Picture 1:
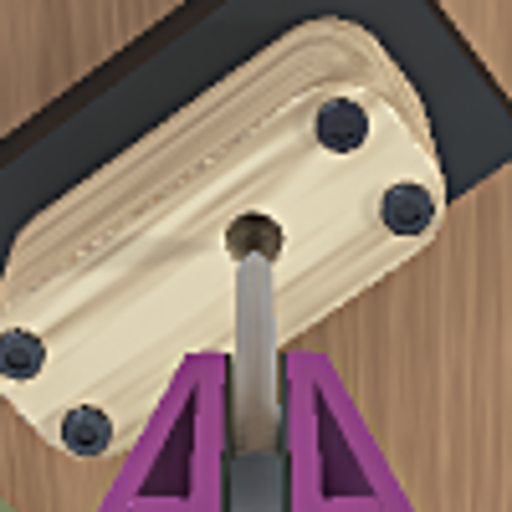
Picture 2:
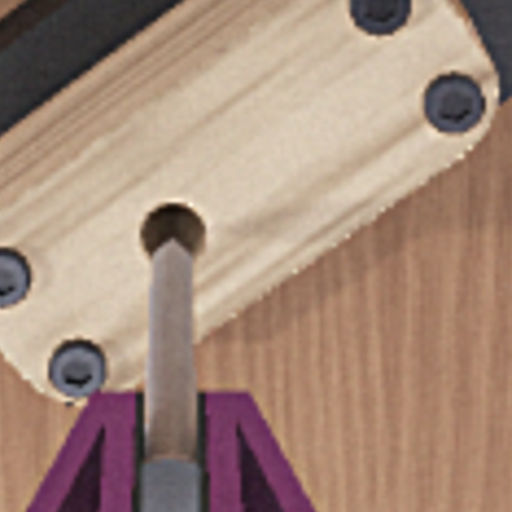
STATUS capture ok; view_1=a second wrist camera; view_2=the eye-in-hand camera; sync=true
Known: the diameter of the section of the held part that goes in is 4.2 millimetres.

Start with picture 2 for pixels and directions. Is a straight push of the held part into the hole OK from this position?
Yes. It's lined up and straight, so slide it straight in.
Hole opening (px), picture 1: (253, 241)
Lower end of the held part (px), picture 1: (254, 253)
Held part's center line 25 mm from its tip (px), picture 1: (255, 347)
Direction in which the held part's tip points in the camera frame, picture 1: [0.00, -0.33, 0.94]
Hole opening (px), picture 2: (173, 235)
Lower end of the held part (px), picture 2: (172, 241)
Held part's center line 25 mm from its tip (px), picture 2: (171, 344)
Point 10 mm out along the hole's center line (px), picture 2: (173, 273)
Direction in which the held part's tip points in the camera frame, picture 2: [0.00, -0.33, 0.94]
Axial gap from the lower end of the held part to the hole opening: 2.7 mm
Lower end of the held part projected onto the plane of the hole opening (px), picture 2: (172, 232)
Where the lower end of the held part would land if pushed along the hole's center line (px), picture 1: (254, 244)
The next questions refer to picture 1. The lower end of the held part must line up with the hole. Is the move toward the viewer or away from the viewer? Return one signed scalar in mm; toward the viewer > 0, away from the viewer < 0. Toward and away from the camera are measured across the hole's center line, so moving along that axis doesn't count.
0.4
